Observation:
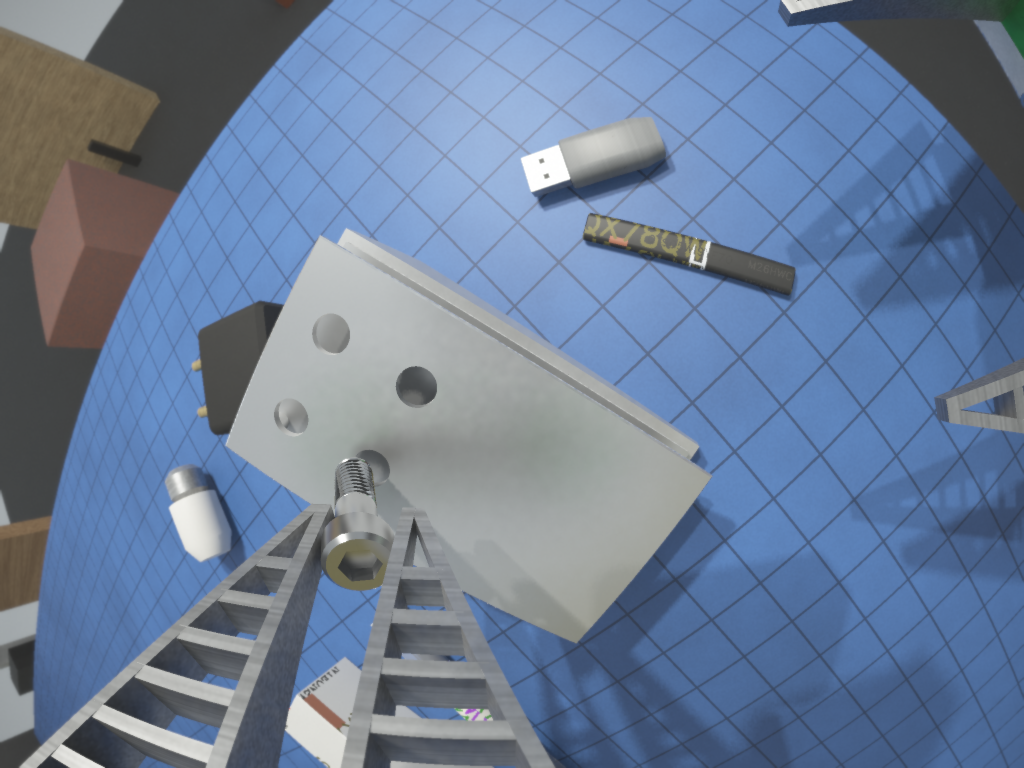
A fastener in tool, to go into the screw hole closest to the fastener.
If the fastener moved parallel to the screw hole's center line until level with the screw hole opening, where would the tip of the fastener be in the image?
(359, 466)

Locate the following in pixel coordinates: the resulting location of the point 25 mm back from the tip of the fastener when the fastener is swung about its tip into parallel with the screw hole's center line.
(307, 529)

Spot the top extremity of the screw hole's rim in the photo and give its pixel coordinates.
(369, 449)

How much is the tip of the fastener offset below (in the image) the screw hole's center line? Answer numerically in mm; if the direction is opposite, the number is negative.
-0.4

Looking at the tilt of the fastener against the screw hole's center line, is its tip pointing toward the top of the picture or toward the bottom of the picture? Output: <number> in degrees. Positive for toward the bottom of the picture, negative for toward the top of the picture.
-8.8

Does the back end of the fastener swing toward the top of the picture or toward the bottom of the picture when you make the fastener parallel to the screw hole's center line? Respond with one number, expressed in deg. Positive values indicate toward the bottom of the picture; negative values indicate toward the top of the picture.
-8.8

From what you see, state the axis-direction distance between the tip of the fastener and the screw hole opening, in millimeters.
4.0 mm

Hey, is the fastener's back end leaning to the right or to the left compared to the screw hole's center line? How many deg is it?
right, 18.5 deg

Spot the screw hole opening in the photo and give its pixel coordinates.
(370, 468)

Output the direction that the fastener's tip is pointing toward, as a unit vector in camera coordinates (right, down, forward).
[-0.31, -0.33, 0.89]

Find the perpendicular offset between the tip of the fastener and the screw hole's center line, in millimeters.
2.5 mm
